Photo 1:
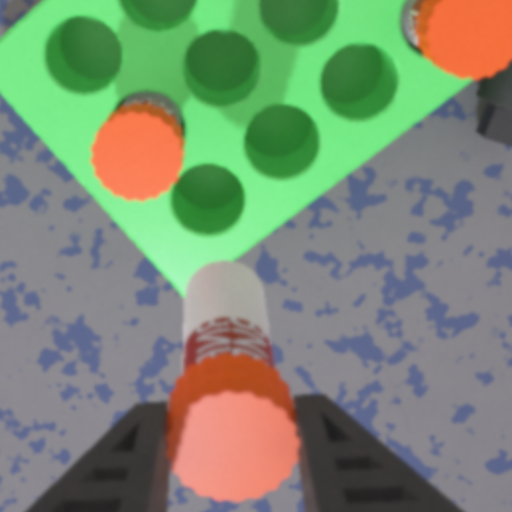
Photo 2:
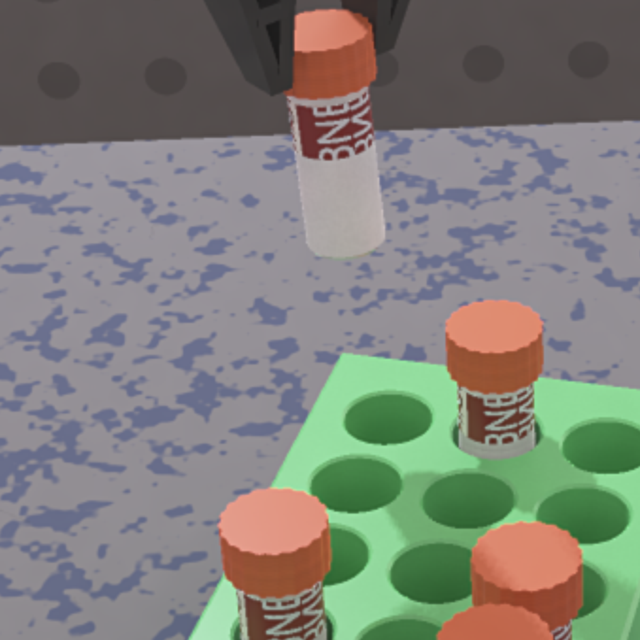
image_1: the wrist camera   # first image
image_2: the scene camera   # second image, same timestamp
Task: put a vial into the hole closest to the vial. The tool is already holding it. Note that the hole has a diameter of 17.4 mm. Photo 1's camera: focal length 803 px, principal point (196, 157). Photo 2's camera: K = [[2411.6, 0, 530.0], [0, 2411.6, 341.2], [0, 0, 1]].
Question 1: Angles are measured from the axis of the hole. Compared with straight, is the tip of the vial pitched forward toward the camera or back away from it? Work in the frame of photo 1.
The tip is pitched forward toward the camera.

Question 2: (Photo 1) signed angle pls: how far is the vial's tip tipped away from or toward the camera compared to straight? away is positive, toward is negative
-4.1°

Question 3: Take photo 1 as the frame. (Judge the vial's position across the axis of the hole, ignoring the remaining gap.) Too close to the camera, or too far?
Too far.

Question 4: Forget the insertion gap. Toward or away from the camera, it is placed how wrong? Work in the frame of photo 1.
Too far away from the camera

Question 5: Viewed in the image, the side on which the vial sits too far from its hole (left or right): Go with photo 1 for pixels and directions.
Right

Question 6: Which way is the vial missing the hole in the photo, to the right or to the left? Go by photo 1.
It's missing it to the right.

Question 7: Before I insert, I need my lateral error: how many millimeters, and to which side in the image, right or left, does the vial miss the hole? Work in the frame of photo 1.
3.4 mm, right
